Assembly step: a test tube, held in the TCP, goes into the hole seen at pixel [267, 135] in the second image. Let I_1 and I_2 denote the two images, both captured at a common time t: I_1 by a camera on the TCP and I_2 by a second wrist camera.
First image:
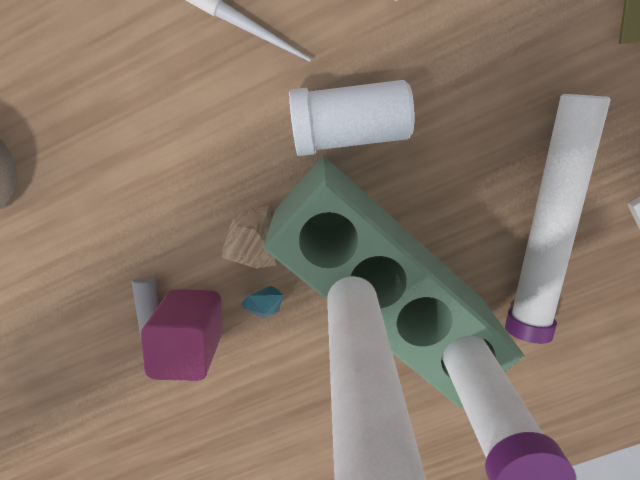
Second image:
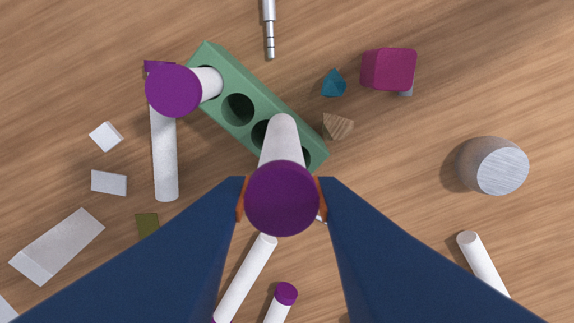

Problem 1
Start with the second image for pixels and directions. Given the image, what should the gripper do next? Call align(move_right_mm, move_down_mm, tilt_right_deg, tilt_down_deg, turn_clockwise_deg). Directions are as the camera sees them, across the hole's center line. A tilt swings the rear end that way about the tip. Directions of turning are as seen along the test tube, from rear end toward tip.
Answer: align(-11.0, 6.6, 0, 0, 0)
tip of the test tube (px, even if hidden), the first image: (351, 298)
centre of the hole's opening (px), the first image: (378, 282)
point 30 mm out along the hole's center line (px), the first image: (387, 316)
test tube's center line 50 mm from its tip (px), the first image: (362, 365)
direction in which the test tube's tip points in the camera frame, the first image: [0.00, -0.33, 0.94]
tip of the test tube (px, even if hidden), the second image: (282, 127)
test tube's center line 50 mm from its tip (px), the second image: (281, 144)
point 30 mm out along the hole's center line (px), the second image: (265, 146)
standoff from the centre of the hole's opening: 1.1 mm
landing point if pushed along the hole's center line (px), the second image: (282, 126)
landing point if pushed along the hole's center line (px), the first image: (351, 297)

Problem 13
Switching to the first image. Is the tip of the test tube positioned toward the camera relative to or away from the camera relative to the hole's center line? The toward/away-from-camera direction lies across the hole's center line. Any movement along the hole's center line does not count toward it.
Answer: away

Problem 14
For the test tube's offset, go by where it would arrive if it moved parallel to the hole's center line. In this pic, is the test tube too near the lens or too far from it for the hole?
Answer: Too far
